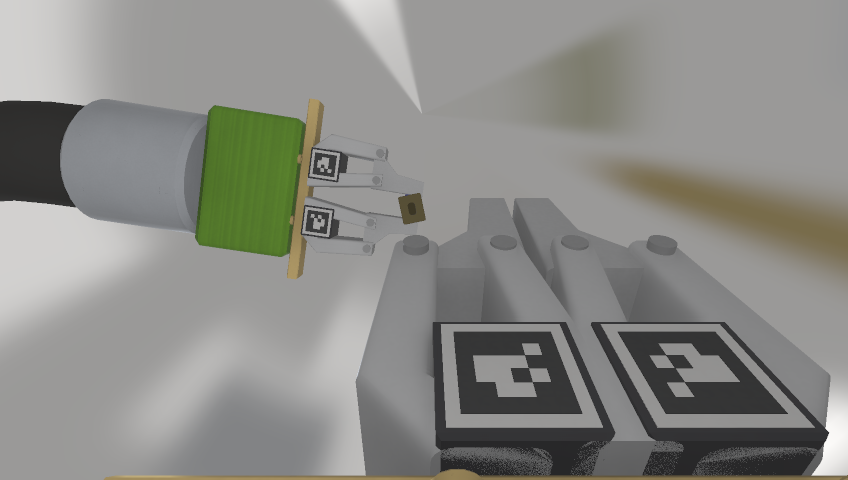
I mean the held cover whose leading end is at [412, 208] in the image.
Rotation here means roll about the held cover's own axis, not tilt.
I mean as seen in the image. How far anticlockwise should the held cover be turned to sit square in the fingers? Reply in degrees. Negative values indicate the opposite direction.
-20

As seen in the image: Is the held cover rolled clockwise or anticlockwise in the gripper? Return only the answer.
Anticlockwise
